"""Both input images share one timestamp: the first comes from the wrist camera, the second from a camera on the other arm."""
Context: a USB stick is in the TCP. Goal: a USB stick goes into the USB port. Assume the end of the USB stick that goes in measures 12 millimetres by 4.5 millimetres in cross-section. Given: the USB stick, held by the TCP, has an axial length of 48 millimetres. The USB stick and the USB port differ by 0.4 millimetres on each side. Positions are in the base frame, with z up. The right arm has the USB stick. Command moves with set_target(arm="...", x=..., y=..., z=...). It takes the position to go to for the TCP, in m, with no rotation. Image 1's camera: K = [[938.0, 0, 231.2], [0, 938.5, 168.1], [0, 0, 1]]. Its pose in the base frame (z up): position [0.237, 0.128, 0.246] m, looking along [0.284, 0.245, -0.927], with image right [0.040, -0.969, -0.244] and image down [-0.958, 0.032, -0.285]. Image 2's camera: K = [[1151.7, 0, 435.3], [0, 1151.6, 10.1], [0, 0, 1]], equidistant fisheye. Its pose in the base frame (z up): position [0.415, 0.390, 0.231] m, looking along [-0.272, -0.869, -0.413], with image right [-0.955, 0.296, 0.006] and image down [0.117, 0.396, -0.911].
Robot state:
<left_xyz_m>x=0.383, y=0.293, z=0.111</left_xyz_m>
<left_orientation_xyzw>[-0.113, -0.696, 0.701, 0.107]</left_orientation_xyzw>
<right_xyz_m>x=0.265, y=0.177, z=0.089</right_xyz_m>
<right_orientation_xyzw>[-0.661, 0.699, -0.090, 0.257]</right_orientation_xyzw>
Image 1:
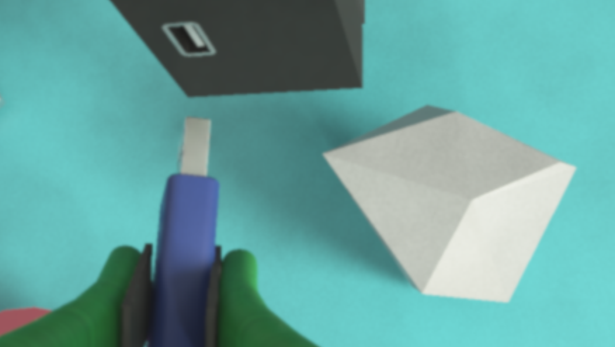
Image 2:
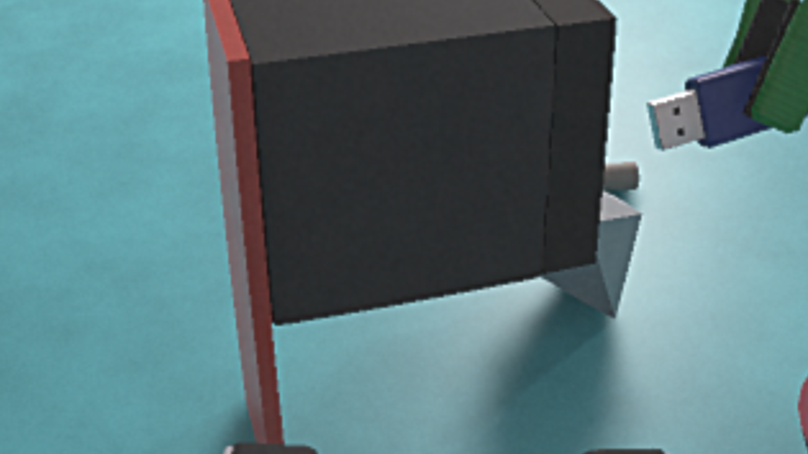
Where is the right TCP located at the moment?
x=0.265, y=0.177, z=0.089
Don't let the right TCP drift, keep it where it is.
set_target(arm="right", x=0.265, y=0.177, z=0.089)
